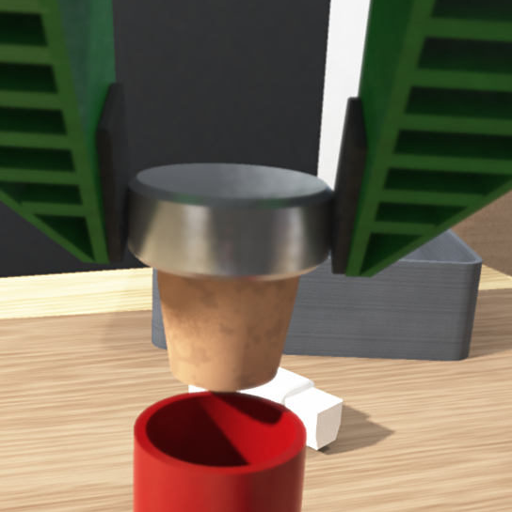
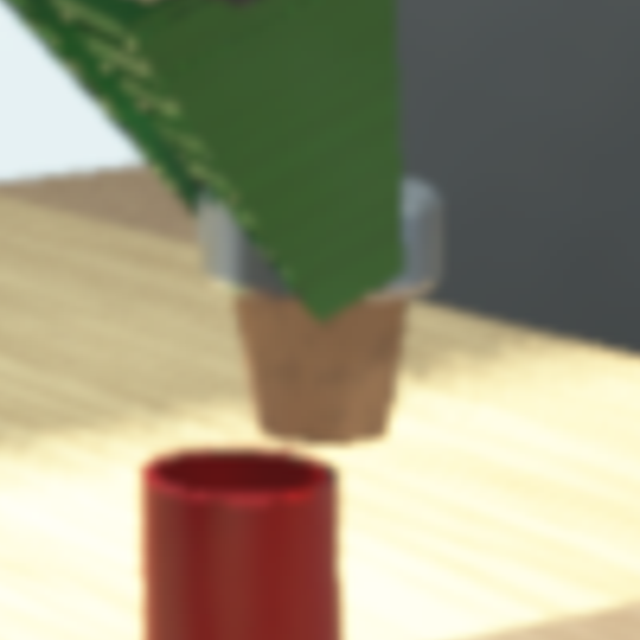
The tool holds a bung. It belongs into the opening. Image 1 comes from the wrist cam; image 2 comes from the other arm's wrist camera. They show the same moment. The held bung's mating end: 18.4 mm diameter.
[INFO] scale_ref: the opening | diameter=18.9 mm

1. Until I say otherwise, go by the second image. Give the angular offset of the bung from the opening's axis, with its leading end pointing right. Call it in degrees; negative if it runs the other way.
0
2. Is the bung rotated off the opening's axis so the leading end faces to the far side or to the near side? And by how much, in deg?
0°
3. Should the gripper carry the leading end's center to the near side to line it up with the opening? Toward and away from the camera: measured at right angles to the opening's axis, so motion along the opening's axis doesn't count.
Yes
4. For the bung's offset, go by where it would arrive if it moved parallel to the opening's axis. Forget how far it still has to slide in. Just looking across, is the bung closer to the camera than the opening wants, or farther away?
farther away
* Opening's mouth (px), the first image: x=220, y=427
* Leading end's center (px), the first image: x=224, y=368
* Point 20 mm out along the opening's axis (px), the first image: x=227, y=276
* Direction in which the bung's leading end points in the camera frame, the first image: [-0.05, 0.95, 0.31]
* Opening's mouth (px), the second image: x=239, y=472
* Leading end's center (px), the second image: x=322, y=429
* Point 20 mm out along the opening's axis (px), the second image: x=237, y=285
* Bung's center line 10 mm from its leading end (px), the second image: x=321, y=336
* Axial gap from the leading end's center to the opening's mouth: 4.1 mm
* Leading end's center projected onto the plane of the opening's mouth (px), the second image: x=323, y=467
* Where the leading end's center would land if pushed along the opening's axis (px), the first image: x=223, y=395
